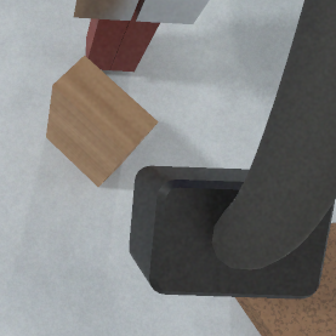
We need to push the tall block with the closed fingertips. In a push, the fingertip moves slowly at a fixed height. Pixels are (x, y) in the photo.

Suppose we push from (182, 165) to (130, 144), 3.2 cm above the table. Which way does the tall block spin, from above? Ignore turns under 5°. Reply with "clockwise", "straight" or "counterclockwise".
straight
